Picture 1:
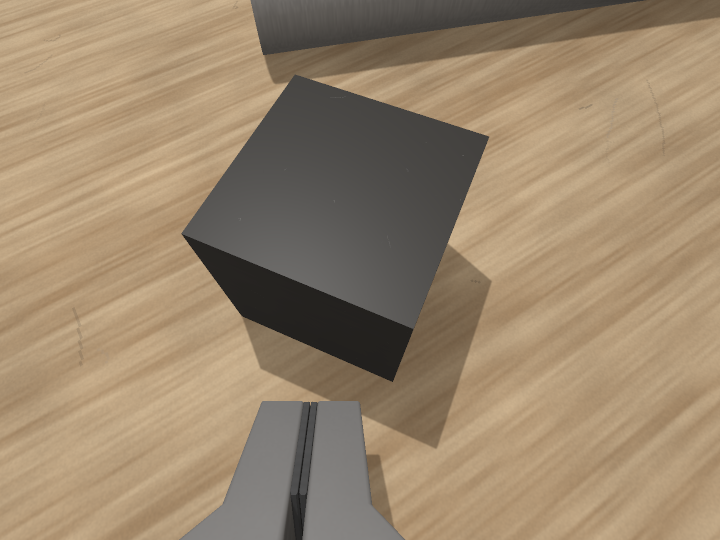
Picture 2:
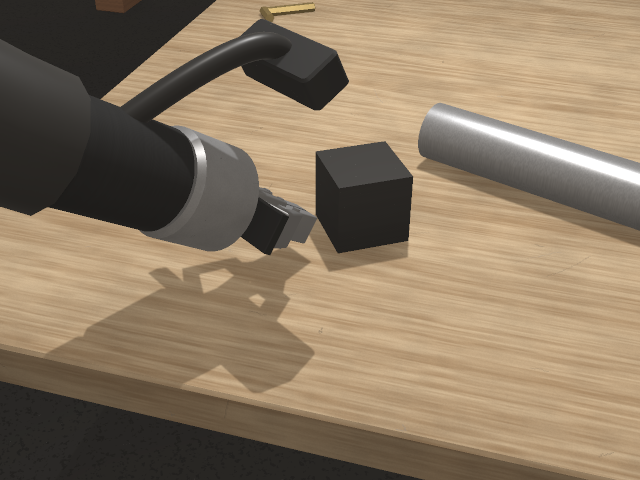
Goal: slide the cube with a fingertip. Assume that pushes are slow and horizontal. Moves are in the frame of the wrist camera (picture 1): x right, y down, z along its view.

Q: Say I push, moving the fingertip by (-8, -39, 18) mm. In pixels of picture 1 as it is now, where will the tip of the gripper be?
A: (288, 259)

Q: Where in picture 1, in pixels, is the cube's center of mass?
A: (347, 239)

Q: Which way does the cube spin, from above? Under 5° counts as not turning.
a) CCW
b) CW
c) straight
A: b
